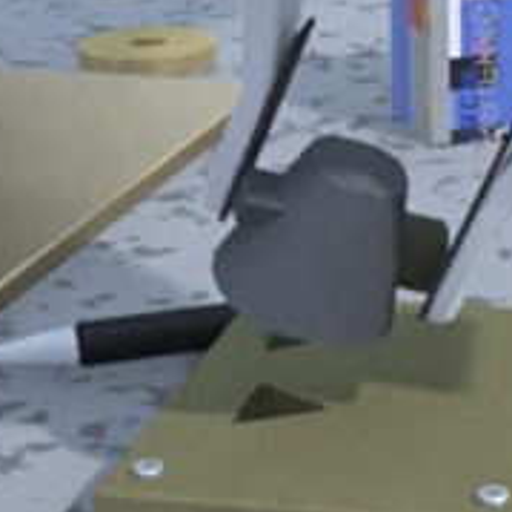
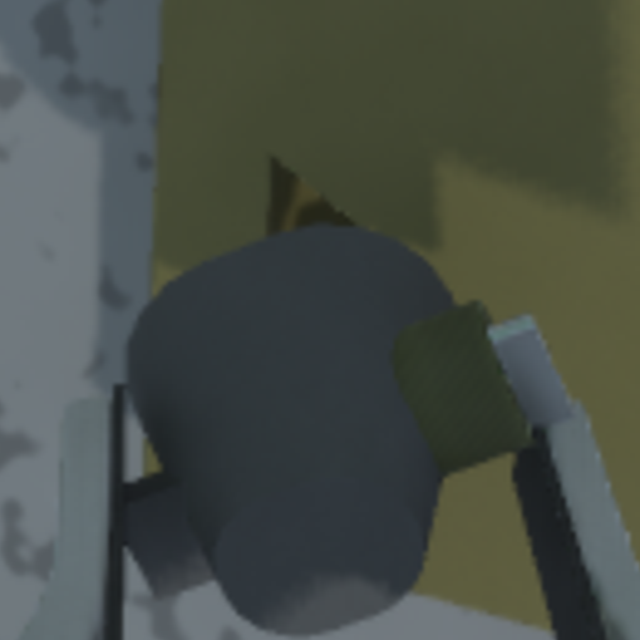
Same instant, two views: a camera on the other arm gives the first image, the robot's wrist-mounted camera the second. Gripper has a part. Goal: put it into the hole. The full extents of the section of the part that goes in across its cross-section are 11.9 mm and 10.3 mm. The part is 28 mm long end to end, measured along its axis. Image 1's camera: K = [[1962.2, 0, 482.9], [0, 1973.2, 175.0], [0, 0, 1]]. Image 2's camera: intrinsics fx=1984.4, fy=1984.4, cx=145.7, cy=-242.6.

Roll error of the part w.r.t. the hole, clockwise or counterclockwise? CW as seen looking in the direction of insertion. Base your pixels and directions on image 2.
counterclockwise
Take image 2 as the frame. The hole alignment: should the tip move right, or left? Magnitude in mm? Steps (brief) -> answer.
Tip at [289, 306], hole at [313, 248]
Gap along the axis ≈ 11.4 mm
Pushed straight in, it lands at [338, 256]
Its miss has a component of 25.6 px right
Scale that way ≈ 11.37 px/mm
Offset = 25.6 / 11.37 = 2.3 mm
Answer: 2.3 mm left
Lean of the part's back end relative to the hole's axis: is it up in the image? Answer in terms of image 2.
no
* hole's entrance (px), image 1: [273, 404]
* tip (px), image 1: [285, 328]
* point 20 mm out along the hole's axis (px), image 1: [267, 268]
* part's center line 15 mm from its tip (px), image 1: [323, 244]
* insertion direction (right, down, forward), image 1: [0.01, 0.95, 0.30]
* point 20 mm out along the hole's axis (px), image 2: [220, 339]
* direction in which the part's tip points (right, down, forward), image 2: [0.00, -0.31, 0.95]
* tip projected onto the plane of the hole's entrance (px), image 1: [288, 406]
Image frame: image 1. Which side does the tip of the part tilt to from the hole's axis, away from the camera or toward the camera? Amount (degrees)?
18° away
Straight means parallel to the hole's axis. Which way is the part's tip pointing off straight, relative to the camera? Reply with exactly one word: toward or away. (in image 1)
away
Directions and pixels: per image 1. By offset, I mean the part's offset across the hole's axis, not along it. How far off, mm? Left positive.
-2.1 mm
